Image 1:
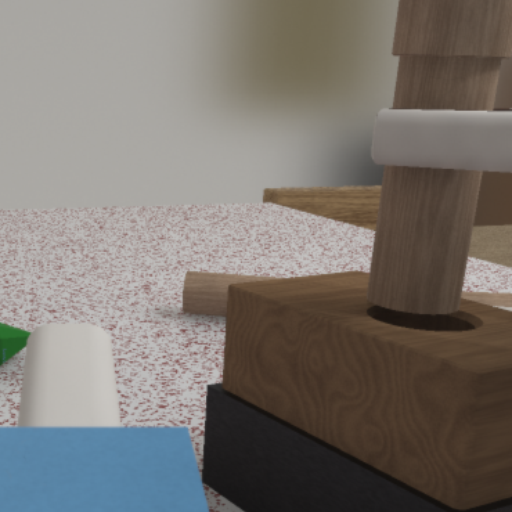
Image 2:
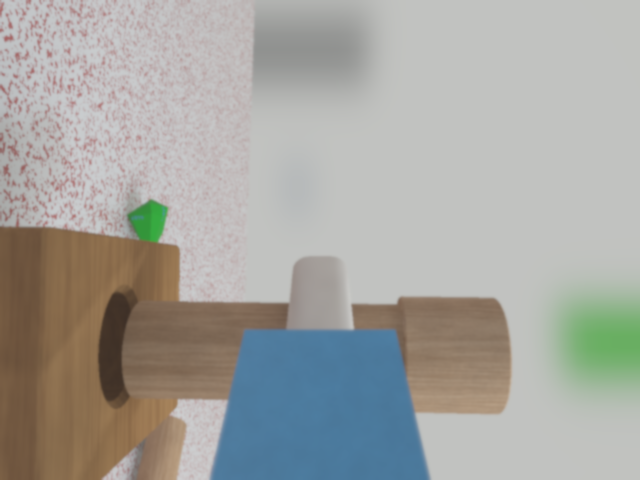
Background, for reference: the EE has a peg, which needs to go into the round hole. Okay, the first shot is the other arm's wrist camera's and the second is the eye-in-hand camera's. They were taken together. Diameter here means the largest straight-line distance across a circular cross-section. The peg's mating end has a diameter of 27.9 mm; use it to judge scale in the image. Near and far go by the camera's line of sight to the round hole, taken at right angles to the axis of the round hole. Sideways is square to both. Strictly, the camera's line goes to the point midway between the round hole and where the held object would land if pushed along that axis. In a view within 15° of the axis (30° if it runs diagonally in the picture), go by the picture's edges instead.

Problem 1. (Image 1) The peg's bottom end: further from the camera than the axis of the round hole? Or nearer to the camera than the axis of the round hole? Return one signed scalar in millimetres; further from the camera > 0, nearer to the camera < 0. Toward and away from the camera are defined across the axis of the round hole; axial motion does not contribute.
5.9
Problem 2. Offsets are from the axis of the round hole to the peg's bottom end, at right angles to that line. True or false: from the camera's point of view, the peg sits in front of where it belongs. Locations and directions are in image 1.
False
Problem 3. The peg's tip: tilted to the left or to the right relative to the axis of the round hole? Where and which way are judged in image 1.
Left
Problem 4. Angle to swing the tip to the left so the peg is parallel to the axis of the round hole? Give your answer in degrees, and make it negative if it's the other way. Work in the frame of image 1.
-2
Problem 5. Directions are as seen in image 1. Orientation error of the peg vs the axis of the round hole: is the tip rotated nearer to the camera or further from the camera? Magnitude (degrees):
Further, 1 degree
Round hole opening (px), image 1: [423, 316]
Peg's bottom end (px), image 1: [412, 302]
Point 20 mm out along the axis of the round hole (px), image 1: [431, 253]
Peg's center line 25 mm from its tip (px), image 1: [423, 225]
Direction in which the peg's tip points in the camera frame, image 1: [-0.04, 0.96, 0.29]
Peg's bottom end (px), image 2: [140, 348]
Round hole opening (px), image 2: [122, 345]
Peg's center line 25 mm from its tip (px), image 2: [225, 350]
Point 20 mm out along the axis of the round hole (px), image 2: [193, 345]
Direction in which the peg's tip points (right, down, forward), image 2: [-1.00, -0.01, 0.04]
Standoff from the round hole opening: 2.9 mm
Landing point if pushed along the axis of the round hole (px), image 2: [130, 348]
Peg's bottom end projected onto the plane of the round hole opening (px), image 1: [410, 310]
